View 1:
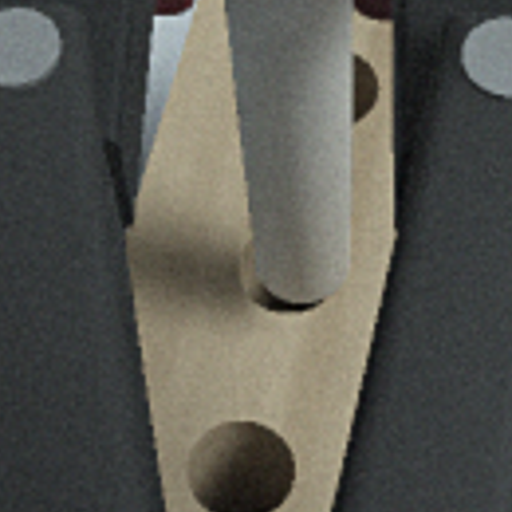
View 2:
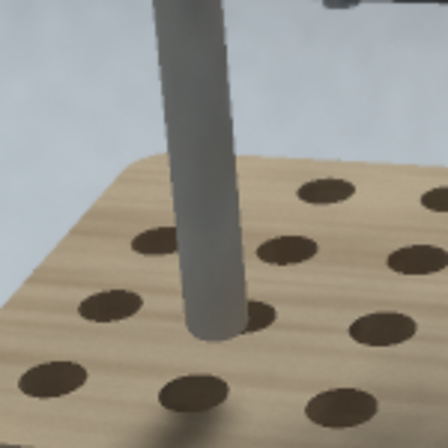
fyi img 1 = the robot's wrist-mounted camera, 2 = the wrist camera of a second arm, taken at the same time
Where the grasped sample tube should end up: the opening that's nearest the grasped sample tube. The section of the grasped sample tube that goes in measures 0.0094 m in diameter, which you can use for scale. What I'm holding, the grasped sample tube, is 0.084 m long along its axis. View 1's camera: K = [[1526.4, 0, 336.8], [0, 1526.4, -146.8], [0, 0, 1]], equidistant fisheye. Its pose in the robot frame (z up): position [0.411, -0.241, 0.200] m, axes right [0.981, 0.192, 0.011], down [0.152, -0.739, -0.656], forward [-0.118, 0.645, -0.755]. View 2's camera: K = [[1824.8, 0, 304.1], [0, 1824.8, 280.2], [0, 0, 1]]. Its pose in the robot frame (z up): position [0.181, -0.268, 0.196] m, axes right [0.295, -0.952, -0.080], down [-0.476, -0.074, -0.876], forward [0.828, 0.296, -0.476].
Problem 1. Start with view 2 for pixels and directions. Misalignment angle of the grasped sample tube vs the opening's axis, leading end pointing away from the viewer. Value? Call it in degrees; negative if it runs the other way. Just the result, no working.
1

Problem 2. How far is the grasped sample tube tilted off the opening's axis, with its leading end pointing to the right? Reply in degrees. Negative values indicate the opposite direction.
-1
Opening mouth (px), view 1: (289, 267)
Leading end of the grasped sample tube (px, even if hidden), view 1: (303, 263)
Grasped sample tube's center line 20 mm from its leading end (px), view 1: (298, 170)
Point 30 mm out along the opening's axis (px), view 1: (284, 123)
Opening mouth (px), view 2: (193, 393)
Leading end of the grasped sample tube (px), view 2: (217, 326)
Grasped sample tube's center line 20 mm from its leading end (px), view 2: (206, 206)
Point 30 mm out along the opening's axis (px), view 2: (170, 214)
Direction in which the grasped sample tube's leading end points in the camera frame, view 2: [0.06, 0.87, 0.49]
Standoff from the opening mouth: 10.5 mm
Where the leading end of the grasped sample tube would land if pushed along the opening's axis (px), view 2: (224, 387)
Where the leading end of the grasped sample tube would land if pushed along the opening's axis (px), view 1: (304, 306)
